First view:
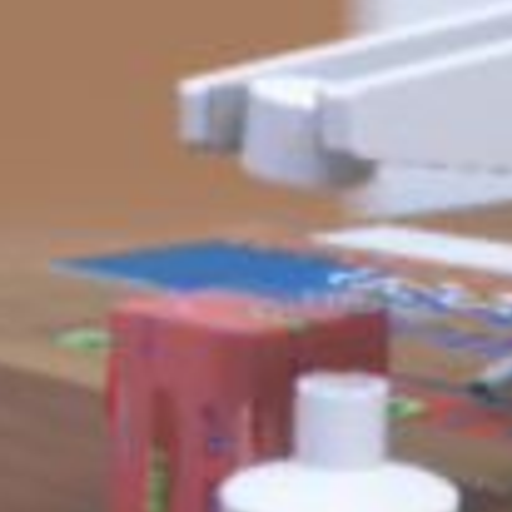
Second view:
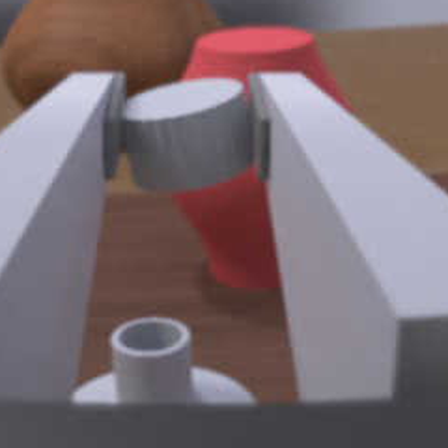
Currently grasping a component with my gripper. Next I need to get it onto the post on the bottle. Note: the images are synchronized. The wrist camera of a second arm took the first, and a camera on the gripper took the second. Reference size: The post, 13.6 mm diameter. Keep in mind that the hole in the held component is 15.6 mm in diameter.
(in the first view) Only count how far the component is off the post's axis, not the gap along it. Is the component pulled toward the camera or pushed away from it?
pushed
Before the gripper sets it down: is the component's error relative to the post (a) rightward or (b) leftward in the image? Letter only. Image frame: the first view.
b
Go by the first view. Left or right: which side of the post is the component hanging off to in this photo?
left
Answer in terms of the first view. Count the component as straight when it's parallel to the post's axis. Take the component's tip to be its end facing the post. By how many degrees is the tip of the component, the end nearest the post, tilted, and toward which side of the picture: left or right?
6.0° to the left
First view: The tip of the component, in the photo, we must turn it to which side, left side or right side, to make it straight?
right
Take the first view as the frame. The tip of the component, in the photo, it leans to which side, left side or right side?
left
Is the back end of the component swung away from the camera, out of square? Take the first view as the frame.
No
